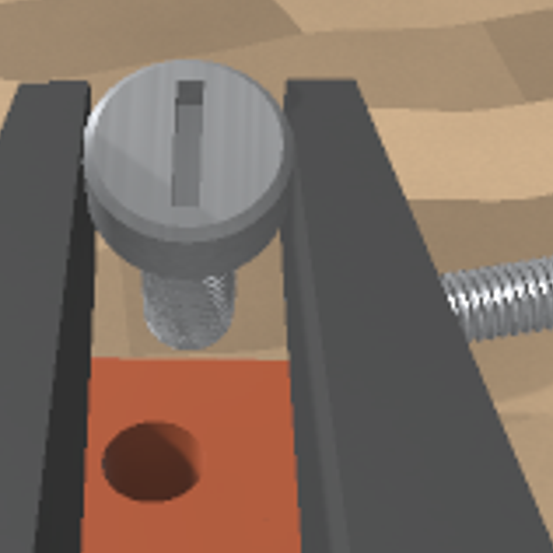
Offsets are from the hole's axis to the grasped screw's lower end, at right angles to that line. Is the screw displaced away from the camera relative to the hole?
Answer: Yes
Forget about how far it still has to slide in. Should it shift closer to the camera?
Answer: Yes
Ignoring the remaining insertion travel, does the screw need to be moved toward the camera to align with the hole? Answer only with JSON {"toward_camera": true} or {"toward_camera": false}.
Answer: {"toward_camera": true}
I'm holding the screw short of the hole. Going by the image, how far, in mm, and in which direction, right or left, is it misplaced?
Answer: 3.9 mm, right
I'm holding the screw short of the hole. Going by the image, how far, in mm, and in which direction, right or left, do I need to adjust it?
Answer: 3.9 mm, left
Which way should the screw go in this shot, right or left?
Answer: It should go left.
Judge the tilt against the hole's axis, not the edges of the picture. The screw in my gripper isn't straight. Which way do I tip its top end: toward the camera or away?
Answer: Away from the camera.
